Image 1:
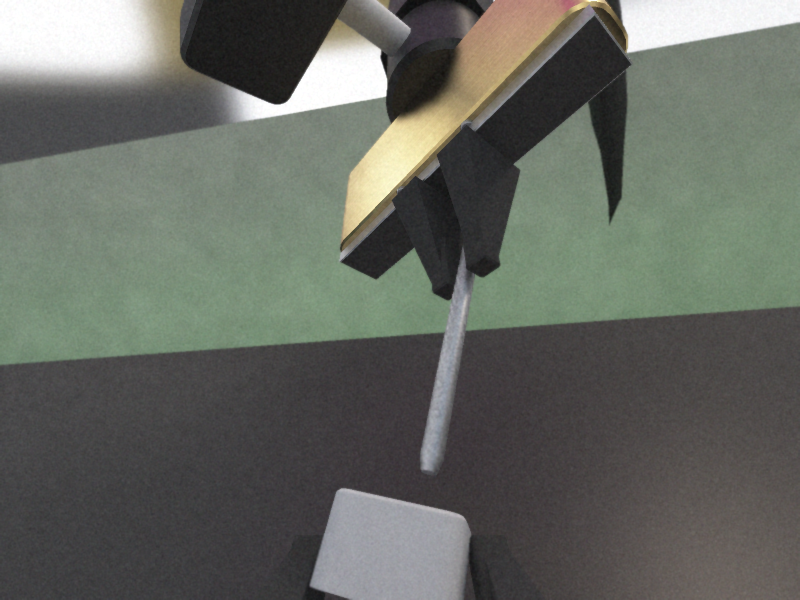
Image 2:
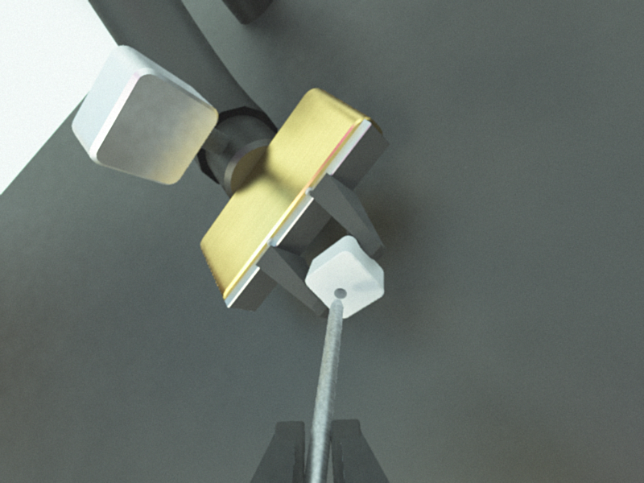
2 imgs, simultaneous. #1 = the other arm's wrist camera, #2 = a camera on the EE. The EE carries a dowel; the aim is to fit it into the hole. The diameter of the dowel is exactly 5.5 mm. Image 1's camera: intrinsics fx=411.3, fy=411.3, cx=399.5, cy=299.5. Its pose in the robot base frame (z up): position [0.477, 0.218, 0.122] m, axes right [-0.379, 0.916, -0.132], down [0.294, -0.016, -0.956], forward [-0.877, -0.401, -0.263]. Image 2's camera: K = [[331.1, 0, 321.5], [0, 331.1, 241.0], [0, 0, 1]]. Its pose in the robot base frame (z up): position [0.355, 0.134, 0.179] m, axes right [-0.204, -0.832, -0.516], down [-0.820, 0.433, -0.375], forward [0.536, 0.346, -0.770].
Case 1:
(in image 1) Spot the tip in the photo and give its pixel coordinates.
[428, 472]
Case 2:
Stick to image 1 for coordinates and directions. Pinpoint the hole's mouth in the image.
[424, 515]
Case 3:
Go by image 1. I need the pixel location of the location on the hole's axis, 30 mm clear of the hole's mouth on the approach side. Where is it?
[447, 384]
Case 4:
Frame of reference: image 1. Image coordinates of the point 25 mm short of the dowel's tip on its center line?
[447, 372]
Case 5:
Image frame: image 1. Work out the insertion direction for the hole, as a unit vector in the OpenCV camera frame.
[-0.22, 0.82, -0.53]
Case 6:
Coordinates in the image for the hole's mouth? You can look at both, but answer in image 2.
[340, 293]
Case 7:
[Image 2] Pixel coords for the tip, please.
[337, 302]
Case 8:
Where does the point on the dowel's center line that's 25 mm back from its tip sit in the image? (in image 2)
[331, 347]
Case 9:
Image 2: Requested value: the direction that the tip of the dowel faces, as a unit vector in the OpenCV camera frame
[0.12, -0.46, 0.88]
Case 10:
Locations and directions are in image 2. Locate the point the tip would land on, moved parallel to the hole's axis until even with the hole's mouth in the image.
[339, 291]
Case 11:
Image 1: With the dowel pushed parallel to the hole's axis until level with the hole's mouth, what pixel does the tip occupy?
[421, 514]
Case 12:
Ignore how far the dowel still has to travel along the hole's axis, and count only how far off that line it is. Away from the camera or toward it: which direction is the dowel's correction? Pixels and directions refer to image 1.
Away from the camera.
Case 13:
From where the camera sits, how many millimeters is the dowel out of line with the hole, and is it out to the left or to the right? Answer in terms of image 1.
0.7 mm, to the left
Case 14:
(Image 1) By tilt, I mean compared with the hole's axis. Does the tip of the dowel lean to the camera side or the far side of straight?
It leans to the camera side, by 3°.
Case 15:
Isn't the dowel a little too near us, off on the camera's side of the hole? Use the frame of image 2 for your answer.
Yes
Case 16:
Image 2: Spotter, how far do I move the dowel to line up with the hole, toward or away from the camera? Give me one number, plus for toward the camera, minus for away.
-1.2 mm
